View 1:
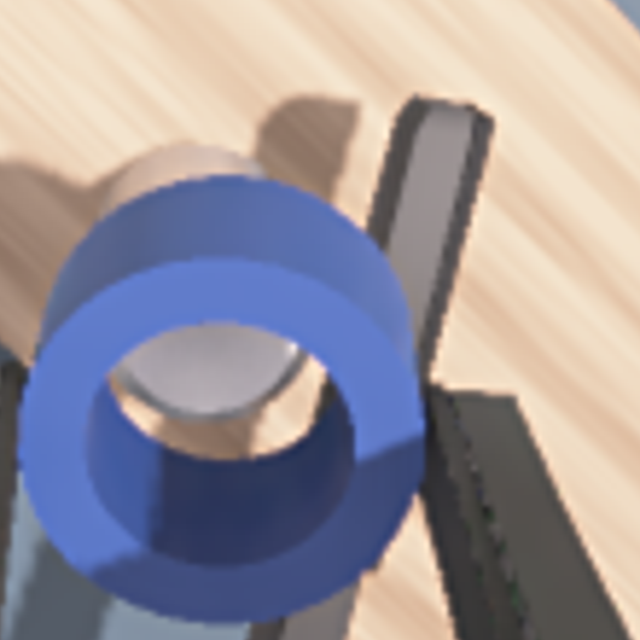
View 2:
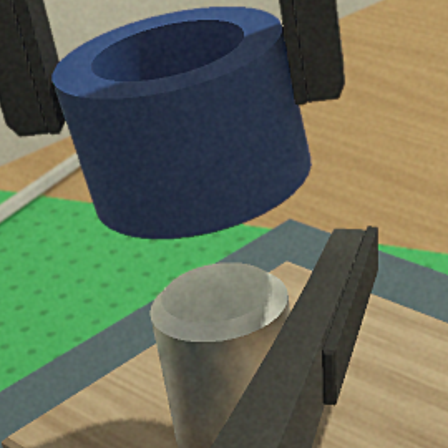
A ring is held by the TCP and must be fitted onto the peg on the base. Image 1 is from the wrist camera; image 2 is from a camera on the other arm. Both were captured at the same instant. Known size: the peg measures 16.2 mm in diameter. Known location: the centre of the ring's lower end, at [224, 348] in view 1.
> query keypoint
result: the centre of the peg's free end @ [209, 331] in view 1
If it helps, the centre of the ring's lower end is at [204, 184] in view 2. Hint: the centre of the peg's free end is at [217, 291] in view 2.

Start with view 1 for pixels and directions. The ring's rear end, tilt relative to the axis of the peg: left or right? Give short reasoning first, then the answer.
Leading end at [224, 348]
10 mm back along its center line: [220, 406]
If it were straight, that would be at [235, 406]
The difference has a component of 14.0 px left
At about 15.71 px/mm, that's 14.0 / 15.71 = 0.9 mm
Its rear end leans asin(0.9 / 10) = 5° that way, so its leading end points right
Answer: Left

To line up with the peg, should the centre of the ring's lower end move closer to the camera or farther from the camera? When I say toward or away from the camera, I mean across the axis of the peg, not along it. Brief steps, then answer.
View 1: leading end at [224, 348], peg at [209, 331]
View 2: leading end at [204, 184], peg at [217, 291]
Let g be the gap along the axis, d the offset away from view 1's camera, and s the offset to the right in view 1
s ≈ 0.8 mm
In view 1 it looks 1.3 mm out along the axis: 0.38 g + 0.93 d - 0.01 s = 1.3
In view 2 it looks 12.3 mm out along the axis: 0.86 g - 0.51 d + 0.04 s = 12.3
Solving: g = 12.2 mm, d = -3.6 mm
Answer: Farther

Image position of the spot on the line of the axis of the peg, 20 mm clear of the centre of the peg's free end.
[228, 443]

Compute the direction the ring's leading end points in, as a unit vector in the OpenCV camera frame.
[0.18, -0.40, 0.90]

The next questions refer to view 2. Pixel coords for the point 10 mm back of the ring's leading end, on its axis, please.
[182, 104]

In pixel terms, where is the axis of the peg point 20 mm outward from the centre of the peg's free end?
[190, 135]

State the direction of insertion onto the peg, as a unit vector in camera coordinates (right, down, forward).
[0.07, 0.86, 0.51]

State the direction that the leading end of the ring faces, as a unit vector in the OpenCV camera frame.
[0.16, 0.85, 0.51]

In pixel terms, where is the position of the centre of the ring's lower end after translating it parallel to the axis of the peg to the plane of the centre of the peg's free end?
[219, 275]

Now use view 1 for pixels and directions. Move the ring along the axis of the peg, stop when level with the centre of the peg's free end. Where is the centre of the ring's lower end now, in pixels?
[212, 285]

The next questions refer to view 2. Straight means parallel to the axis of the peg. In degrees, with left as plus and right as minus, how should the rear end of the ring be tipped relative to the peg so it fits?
-5°

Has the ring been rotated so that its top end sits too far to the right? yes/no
no
